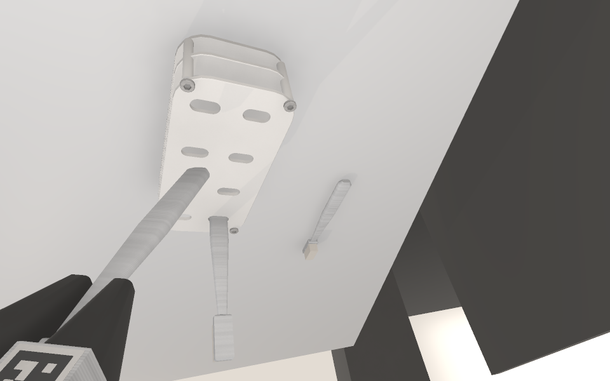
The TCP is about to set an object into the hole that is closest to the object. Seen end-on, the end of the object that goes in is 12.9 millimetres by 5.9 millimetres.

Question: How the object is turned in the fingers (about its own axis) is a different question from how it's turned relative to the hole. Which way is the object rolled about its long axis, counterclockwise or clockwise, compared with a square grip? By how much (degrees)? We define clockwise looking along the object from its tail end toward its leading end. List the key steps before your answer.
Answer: Across its leading end, its midline runs from [193, 169] to [207, 170]
Square in the fingers, that would run from [193, 169] to [207, 170]
So it's rolled about 0°
=> 0°
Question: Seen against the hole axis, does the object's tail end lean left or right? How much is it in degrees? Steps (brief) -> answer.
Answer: Leading end at [200, 170]
50 mm back along its center line: [155, 225]
If it were straight, that would be at [201, 255]
The difference has a component of 44.3 px left
At about 2.47 px/mm, that's 44.3 / 2.47 = 17.9 mm
Its tail end leans asin(17.9 / 50) = 21° that way, so its leading end points right
=> Left, 21°
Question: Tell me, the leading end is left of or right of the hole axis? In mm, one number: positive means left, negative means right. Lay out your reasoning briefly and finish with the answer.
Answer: Leading end at [200, 170], hole at [195, 152]
Gap along the axis ≈ 16.7 mm
Pushed straight in, it lands at [200, 147]
Its miss has a component of 5.5 px right
Scale that way ≈ 1.86 px/mm
Offset = 5.5 / 1.86 = 3.0 mm
=> -3.0
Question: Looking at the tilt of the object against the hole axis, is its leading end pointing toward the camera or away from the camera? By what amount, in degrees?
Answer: Away, 21°
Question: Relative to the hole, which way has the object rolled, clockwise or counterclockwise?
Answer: Counterclockwise
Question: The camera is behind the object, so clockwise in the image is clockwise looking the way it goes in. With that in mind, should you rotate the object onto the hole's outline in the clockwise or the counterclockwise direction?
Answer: Rotate it in the clockwise direction.
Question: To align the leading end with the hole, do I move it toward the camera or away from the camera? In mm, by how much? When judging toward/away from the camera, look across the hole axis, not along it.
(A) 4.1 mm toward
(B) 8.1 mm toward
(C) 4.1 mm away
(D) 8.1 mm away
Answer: C
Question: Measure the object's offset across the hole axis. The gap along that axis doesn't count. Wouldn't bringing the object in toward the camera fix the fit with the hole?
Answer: No
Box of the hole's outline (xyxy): [181, 146, 208, 157]
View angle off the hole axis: 47°
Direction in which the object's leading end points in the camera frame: [0.11, -0.50, 0.86]
